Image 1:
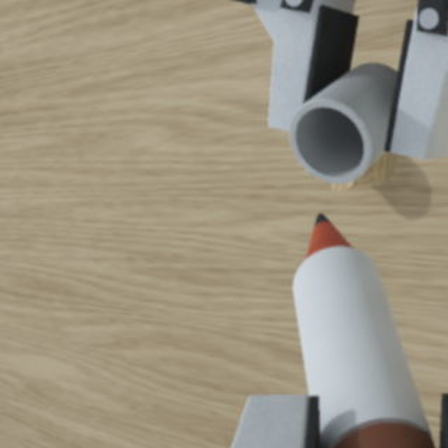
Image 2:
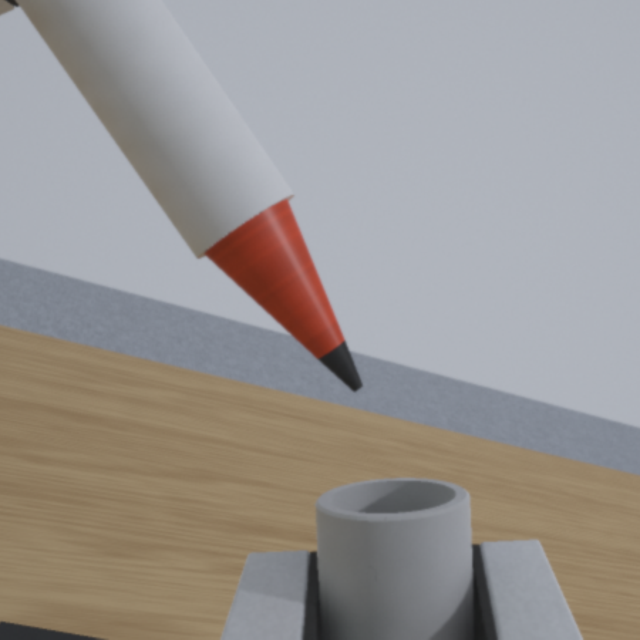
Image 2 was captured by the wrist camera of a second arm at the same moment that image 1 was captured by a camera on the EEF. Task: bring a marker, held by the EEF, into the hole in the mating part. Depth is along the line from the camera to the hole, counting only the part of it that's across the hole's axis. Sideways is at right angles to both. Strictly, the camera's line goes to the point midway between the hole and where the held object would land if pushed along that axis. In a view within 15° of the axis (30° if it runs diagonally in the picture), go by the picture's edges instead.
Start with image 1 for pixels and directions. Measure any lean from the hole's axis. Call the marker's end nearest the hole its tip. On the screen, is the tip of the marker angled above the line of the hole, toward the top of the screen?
Yes
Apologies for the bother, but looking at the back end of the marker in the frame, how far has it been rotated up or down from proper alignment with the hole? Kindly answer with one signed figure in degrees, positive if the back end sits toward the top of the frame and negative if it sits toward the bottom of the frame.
-22°
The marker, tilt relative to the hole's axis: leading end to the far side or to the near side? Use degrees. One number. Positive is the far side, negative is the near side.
+23
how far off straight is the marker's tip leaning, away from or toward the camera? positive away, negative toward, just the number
+23°
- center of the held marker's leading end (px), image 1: (320, 216)
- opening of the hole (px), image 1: (329, 142)
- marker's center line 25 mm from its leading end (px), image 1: (334, 275)
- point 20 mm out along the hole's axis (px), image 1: (287, 178)
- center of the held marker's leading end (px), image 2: (358, 388)
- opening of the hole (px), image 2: (392, 495)
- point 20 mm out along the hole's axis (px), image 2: (387, 346)
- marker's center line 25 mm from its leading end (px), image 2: (259, 245)
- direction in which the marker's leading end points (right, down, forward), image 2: [0.56, 0.83, 0.10]
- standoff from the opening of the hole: 13 mm
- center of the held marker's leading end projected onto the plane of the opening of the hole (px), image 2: (362, 477)
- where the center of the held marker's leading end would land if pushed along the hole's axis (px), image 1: (345, 192)
